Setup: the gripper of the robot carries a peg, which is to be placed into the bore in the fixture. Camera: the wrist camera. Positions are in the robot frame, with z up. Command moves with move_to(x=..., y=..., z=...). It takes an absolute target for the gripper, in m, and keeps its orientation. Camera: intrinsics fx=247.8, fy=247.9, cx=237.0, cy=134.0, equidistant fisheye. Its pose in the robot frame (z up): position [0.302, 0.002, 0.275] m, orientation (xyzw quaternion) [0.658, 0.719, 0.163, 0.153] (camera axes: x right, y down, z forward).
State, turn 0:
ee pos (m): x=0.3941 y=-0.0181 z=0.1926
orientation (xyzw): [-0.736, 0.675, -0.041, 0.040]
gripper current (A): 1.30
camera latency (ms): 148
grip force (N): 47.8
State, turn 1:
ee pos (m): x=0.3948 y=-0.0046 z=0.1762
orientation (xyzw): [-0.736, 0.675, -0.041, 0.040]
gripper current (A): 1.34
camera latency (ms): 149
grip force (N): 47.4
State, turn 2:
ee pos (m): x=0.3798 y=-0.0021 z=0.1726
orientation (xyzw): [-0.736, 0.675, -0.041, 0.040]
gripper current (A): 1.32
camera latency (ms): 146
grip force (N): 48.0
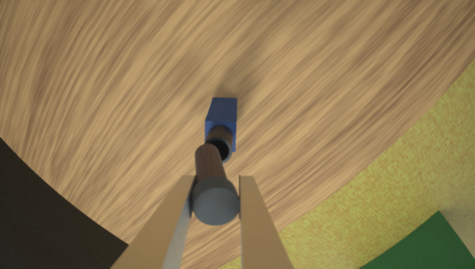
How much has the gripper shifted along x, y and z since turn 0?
x=-0.0143 y=0.0160 z=-0.0200

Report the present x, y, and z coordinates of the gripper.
x=0.3798 y=-0.0021 z=0.1726
